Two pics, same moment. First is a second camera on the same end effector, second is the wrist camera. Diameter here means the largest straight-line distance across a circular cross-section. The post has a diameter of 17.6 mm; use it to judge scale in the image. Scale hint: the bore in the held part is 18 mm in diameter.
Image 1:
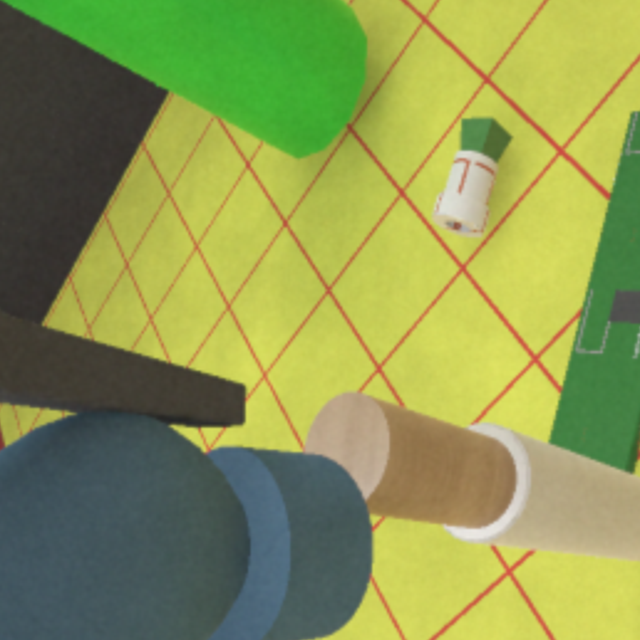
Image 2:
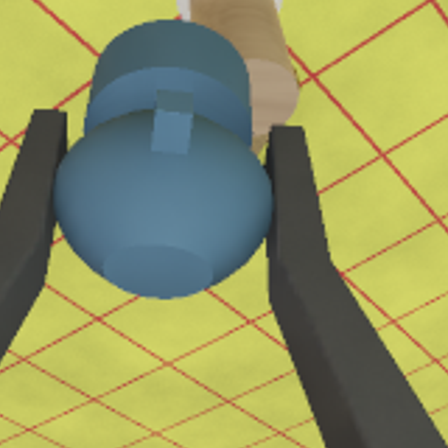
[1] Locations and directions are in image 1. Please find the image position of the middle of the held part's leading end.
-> (309, 546)
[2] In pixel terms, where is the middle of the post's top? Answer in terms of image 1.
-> (344, 450)
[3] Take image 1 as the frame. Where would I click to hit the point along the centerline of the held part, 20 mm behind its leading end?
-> (182, 550)
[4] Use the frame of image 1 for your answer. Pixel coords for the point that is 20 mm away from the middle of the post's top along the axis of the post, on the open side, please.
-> (226, 422)
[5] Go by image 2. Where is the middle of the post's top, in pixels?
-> (250, 99)
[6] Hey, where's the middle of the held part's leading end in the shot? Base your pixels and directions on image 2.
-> (171, 85)
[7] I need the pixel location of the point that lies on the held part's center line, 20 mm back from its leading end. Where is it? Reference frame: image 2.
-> (165, 161)
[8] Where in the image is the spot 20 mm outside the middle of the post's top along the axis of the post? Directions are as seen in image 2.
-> (264, 177)
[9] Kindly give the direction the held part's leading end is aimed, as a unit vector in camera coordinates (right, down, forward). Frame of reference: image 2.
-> [0.07, -0.64, 0.77]
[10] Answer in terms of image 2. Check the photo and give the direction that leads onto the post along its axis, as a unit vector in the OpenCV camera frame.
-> [-0.02, -0.66, 0.75]
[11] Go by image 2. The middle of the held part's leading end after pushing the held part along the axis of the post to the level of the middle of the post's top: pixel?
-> (170, 81)
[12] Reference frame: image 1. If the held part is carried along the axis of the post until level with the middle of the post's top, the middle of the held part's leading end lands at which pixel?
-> (316, 546)
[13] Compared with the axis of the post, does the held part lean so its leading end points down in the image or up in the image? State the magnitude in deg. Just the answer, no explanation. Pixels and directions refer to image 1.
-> 5° up
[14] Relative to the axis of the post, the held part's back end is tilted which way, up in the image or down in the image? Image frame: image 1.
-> down
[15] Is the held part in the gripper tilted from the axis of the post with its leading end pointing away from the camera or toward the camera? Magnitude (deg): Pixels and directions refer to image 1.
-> 1° toward
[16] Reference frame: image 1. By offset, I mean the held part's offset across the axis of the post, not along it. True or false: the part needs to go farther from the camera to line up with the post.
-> False
